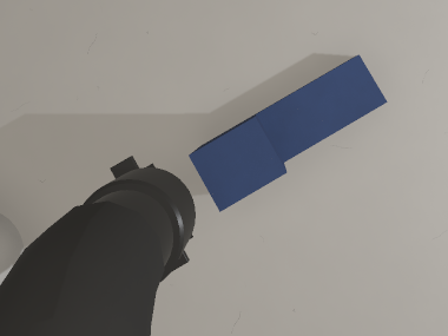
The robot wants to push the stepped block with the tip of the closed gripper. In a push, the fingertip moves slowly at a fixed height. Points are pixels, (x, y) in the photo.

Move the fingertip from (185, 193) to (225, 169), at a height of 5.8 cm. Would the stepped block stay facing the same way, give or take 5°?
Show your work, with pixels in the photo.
In the photo, it goes mostly right.
The center of mass is at (266, 141).
The push's line passes through the center of mass.
Pushing right, through the center of mass, slides it with almost no turn.
Answer: Yes.
